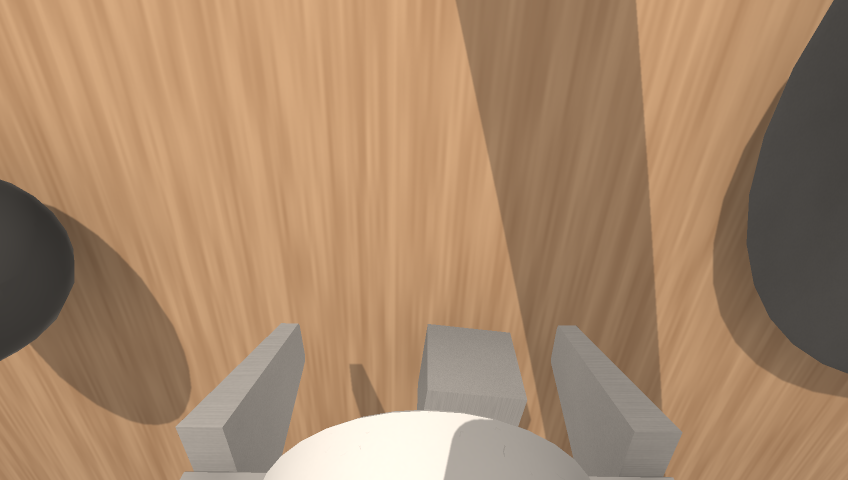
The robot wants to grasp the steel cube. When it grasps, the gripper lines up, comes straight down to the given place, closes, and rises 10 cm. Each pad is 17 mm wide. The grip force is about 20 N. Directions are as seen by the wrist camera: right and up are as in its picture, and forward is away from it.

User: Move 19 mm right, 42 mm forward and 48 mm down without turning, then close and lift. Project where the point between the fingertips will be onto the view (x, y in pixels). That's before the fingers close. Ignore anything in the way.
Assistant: (467, 425)

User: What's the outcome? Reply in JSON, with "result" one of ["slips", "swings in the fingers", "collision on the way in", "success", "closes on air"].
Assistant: {"result": "success"}
